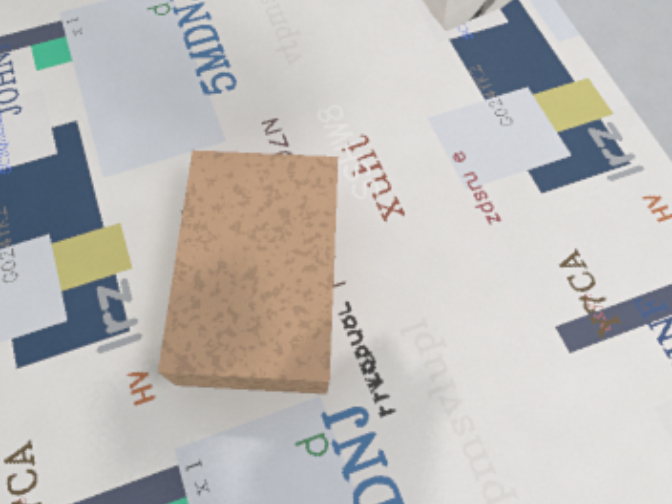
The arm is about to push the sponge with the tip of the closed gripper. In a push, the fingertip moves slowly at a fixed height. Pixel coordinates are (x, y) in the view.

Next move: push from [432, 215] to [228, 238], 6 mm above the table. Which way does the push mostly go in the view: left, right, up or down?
left

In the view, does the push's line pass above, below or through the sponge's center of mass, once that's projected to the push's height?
Above it

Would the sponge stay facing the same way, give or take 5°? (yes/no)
no
